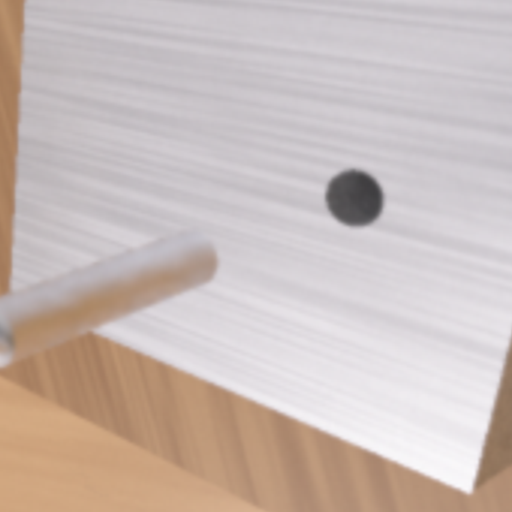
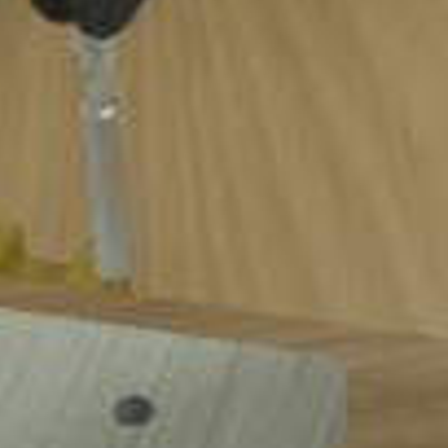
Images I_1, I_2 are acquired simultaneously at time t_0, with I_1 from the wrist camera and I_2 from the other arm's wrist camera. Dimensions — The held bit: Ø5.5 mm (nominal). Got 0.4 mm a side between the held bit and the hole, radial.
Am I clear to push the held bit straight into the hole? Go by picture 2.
Yes. It's lined up and straight, so slide it straight in.
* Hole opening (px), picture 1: (354,198)
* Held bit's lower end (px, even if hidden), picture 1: (195,256)
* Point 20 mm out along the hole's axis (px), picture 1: (239,242)
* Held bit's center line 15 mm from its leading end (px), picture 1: (88,297)
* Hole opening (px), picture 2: (133,411)
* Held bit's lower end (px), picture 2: (116,269)
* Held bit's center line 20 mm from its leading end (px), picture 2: (104,150)
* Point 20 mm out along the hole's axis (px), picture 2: (122,304)
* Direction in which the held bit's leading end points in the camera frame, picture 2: [0.09, 0.88, 0.48]
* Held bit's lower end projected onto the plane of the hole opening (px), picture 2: (131,412)
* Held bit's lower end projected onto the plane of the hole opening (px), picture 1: (352,196)
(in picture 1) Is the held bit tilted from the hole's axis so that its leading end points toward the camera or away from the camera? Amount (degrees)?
0°
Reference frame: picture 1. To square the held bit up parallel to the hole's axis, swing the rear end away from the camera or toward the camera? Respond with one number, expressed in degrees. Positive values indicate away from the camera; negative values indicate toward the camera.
0
